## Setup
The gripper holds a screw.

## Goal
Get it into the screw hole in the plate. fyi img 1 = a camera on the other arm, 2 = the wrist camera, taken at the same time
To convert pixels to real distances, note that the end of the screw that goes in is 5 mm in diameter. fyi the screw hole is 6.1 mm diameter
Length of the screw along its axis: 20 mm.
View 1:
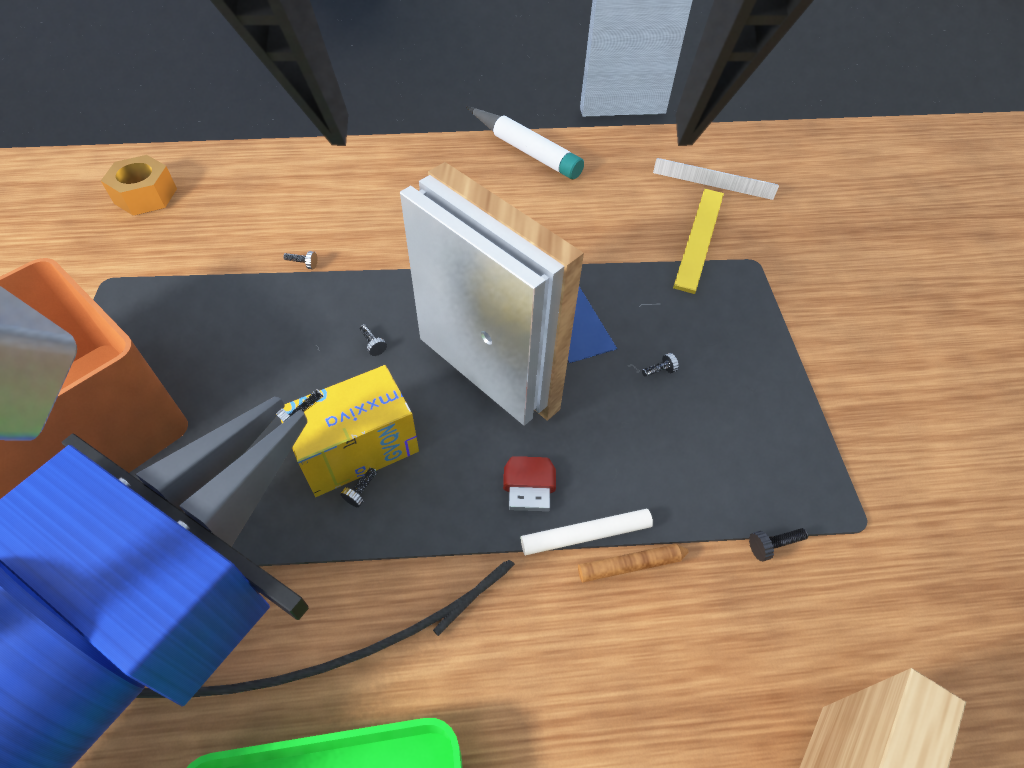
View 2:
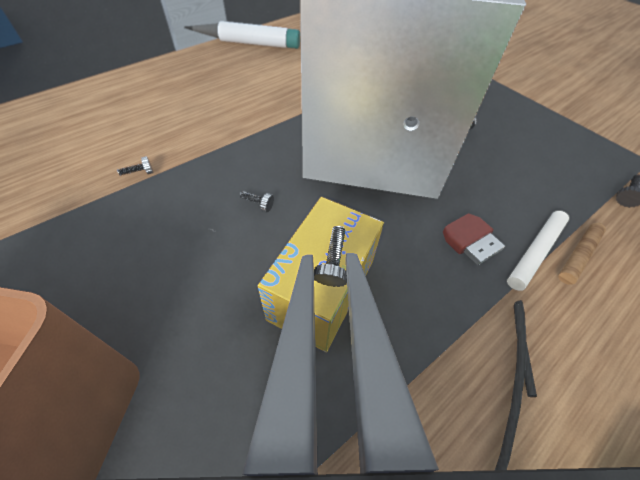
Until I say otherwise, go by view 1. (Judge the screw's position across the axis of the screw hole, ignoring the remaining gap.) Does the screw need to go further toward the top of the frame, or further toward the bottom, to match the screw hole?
Further toward the bottom
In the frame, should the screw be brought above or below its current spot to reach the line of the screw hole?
Below
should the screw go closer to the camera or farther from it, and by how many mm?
closer to the camera, 9.0 mm
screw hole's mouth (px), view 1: (486, 337)
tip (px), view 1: (320, 392)
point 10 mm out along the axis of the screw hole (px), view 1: (471, 348)
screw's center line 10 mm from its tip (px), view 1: (303, 407)
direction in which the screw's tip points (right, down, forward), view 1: [0.69, -0.66, 0.30]
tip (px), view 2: (339, 228)
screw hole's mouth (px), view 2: (411, 123)
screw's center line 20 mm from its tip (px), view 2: (329, 279)
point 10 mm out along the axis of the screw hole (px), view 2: (410, 135)
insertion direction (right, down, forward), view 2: [0.19, -0.79, 0.58]
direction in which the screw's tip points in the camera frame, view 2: [0.19, -0.88, 0.45]
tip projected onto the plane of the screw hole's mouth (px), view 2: (363, 105)
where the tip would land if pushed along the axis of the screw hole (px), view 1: (451, 302)
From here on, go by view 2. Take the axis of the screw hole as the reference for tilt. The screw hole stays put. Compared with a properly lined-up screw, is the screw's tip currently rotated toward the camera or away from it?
The tip is rotated 9° toward the camera.
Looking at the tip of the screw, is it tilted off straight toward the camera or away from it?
Toward
